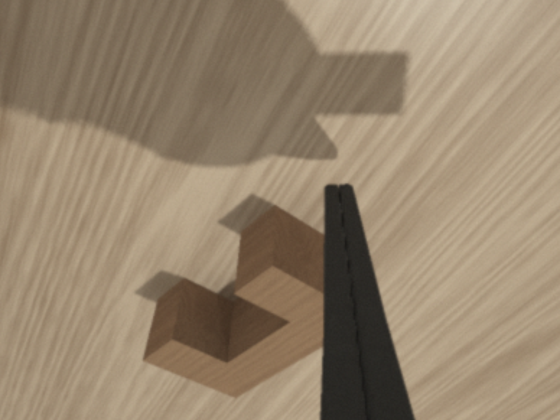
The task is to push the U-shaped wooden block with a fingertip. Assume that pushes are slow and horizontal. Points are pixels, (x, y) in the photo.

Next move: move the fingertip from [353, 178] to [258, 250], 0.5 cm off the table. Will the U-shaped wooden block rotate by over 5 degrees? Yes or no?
Yes
